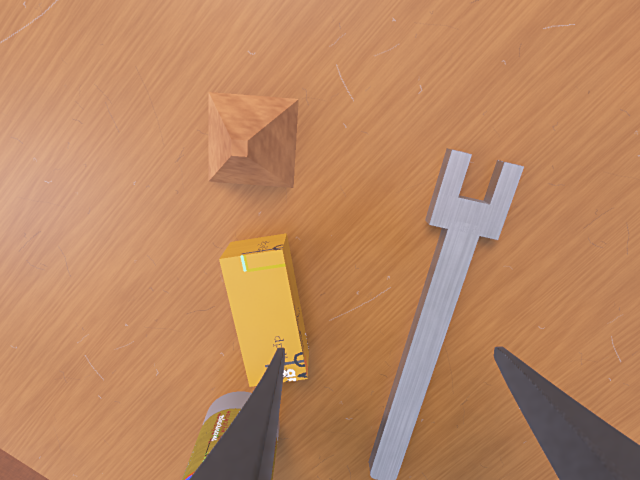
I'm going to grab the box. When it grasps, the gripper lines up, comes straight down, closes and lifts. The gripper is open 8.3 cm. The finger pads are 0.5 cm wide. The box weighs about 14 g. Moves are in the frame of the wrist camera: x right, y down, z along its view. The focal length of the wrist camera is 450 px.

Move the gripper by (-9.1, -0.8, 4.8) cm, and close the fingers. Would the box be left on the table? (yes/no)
yes

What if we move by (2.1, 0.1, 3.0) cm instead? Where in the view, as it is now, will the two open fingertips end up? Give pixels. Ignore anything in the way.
(334, 337) and (513, 336)

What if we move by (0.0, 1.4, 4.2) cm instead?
(291, 360) and (460, 359)

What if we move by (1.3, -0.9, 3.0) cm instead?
(318, 316) and (497, 315)

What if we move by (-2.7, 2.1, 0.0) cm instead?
(216, 404) and (424, 403)

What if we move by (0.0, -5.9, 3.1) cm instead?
(290, 209) and (468, 208)

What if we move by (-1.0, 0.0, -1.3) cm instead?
(255, 360) and (480, 359)

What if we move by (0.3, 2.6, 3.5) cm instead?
(296, 389) and (471, 389)
